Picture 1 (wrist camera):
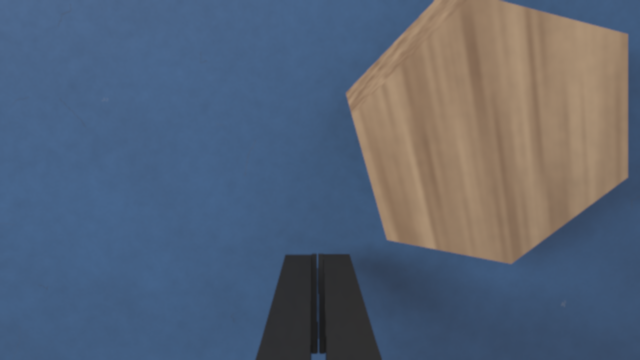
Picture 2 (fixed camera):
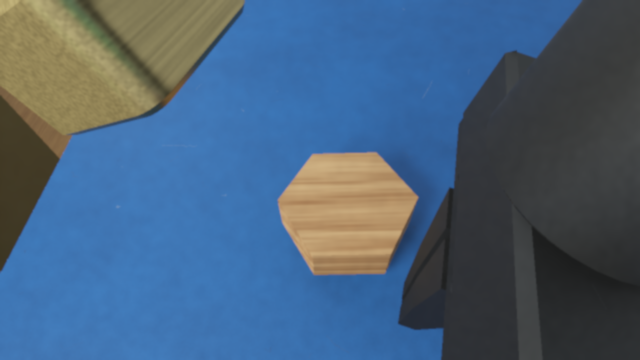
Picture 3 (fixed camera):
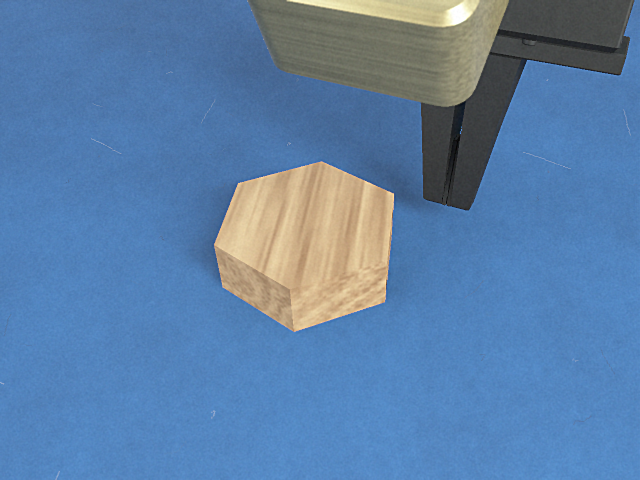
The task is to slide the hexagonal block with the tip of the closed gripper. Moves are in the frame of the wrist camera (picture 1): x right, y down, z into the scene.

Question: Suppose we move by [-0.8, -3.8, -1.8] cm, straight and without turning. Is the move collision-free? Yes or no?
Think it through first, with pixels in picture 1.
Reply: Path of the gripper's tip: [317, 260] to [281, 114]
Height above the table: 1.4 cm to 1.4 cm
Nothing is in the way.
Answer: Yes
